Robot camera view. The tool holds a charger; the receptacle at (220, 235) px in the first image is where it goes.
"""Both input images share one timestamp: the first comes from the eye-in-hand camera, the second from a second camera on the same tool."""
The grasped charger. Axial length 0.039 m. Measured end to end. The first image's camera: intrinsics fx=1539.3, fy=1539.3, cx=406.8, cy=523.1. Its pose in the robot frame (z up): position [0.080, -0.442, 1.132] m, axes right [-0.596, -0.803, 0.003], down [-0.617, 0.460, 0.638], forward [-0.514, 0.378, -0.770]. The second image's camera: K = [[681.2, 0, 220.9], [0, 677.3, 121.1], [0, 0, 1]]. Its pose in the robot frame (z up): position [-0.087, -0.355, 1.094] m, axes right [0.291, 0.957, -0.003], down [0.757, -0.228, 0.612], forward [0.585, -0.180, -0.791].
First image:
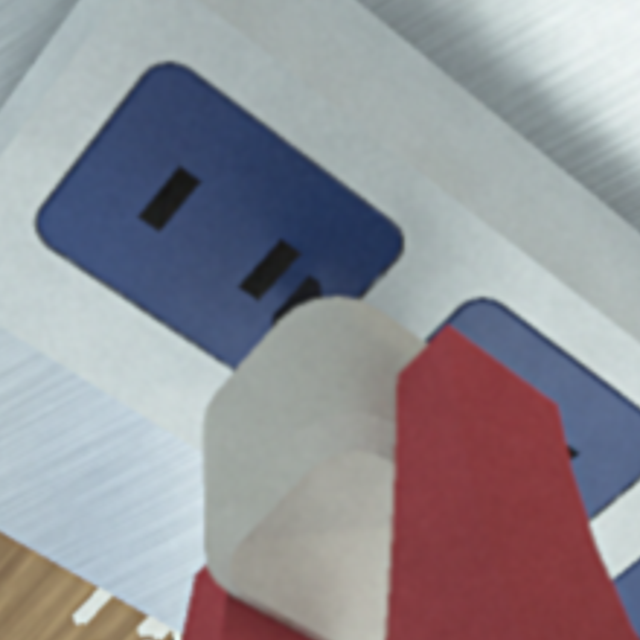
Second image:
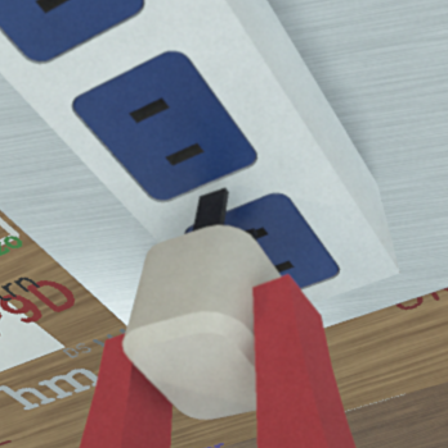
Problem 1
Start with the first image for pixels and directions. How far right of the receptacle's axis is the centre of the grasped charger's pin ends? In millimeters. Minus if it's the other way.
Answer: 14
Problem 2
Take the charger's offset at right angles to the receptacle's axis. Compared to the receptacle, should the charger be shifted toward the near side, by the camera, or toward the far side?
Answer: Toward the near side, 9 mm.
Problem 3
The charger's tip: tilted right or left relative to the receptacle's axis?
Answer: left
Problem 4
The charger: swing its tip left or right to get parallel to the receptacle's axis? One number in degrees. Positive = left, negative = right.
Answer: -6
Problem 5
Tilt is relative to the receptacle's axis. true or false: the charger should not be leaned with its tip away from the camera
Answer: true
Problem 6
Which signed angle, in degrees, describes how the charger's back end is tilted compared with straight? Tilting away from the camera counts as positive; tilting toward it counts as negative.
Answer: -2°
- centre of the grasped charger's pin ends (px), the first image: (342, 329)
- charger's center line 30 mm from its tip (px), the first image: (367, 500)
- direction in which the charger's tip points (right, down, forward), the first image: [-0.11, -0.62, 0.78]
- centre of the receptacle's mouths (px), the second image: (264, 253)
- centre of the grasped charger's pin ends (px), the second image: (228, 213)
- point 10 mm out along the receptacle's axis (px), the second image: (266, 288)
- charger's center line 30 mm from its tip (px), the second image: (212, 331)
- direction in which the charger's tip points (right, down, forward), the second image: [0.11, -0.59, 0.80]
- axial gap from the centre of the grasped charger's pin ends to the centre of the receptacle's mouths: 1 mm
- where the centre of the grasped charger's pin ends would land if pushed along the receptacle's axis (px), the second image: (228, 209)
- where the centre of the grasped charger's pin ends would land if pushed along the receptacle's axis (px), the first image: (342, 322)
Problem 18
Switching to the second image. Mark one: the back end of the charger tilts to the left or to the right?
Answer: left
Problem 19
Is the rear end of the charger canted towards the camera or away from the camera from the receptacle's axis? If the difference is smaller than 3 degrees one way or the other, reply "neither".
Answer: neither
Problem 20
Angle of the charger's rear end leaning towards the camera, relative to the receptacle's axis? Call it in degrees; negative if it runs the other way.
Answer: 1
